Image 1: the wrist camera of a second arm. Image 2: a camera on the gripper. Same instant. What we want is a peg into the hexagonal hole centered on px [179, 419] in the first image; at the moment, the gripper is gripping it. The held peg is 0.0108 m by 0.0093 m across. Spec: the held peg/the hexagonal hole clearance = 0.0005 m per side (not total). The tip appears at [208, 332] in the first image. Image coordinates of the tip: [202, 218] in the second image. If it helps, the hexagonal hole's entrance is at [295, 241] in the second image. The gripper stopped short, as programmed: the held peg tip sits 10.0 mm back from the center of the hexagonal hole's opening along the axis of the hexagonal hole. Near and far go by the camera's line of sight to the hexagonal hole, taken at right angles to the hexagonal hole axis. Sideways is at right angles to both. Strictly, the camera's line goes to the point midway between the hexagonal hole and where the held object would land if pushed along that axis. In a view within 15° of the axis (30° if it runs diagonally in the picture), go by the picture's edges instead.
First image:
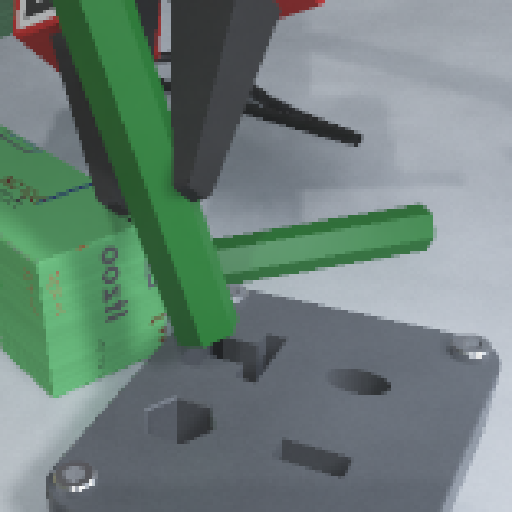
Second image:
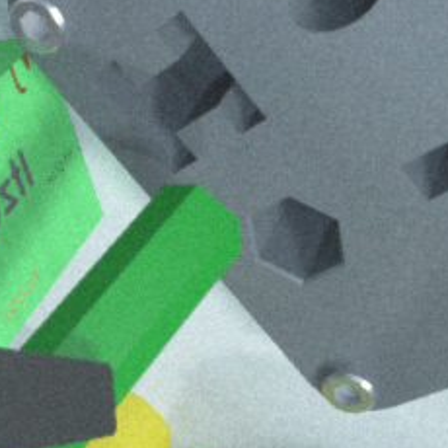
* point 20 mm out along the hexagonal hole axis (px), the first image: [178, 314]
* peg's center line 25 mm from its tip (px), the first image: [158, 190]
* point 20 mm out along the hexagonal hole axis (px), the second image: [239, 354]
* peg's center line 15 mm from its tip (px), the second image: [119, 317]
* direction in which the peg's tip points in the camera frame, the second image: [0.56, -0.69, 0.47]
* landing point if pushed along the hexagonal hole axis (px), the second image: [233, 168]
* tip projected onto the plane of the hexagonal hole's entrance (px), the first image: [207, 381]
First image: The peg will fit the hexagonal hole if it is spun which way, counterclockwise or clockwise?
counterclockwise
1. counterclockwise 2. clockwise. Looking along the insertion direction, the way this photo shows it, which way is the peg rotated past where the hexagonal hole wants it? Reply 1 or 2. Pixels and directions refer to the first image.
2
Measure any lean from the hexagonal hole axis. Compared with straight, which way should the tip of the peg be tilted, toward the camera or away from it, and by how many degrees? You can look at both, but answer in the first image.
Away from the camera, 8.1°
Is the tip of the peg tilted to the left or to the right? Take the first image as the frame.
The tip is tilted to the right.
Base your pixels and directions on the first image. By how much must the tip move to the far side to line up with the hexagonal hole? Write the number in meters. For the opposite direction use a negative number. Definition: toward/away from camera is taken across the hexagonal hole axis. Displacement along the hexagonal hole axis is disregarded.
-0.0104
